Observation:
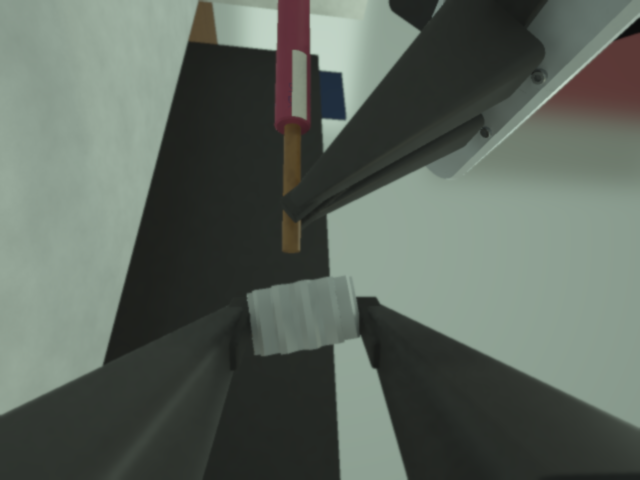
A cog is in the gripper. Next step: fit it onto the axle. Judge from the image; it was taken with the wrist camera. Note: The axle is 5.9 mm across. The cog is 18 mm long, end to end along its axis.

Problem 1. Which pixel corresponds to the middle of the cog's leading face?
(300, 285)

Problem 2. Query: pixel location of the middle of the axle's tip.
(291, 251)

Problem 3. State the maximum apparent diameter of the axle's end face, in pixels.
18 px

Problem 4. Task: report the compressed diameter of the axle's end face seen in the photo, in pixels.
4 px

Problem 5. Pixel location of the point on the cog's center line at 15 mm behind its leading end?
(307, 332)

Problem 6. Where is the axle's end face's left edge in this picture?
(282, 251)

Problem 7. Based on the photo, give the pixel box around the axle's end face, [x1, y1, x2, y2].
[282, 249, 300, 252]

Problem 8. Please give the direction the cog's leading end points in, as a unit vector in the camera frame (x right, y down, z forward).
[-0.17, -0.97, 0.20]

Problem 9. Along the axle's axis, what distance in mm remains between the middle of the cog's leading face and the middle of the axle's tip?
11.3 mm

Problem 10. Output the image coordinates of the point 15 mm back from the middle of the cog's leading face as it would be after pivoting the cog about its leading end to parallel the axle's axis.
(299, 333)

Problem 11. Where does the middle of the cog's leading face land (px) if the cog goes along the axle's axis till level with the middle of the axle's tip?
(300, 251)

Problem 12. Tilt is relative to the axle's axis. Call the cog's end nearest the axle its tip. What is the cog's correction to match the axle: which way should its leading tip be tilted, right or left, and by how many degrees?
Right, 9 degrees
